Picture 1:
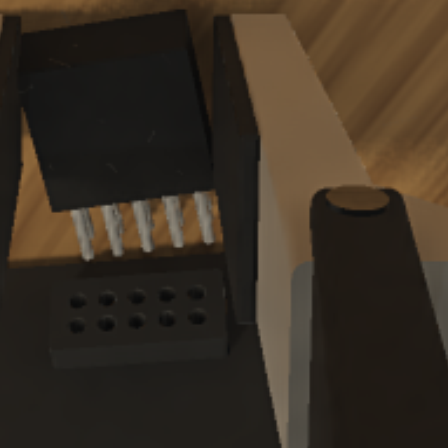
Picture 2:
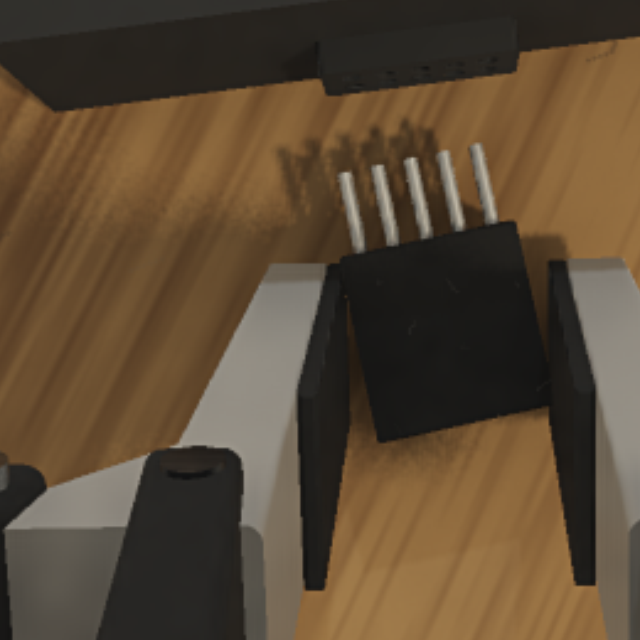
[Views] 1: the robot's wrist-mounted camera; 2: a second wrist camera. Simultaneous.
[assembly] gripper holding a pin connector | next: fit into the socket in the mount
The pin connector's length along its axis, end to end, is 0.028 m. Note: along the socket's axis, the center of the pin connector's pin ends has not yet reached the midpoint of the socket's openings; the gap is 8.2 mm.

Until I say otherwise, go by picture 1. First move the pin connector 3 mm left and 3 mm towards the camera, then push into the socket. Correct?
No. Tilt the pin connector's rear end 4° right and 9° towards the camera, pivoting on its leading end. Then make that move, and slide it straight in.
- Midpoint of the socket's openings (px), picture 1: (137, 308)
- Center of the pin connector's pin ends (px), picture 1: (148, 237)
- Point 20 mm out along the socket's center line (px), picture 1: (117, 190)
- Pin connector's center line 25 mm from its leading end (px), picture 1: (105, 60)
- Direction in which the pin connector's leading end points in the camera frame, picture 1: [0.19, 0.87, 0.44]
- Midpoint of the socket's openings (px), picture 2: (420, 73)
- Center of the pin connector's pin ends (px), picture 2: (410, 159)
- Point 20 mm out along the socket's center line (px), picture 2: (445, 263)
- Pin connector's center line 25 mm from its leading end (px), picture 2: (460, 394)
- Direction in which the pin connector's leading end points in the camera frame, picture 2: [-0.21, -0.97, 0.07]
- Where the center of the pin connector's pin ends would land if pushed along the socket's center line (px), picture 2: (400, 84)
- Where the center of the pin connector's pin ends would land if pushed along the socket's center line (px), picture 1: (155, 283)
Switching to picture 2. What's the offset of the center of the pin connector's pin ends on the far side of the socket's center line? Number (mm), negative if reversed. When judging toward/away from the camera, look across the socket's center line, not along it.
3
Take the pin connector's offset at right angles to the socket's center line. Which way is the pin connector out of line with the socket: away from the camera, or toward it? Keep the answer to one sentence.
It is out of line away from the camera.
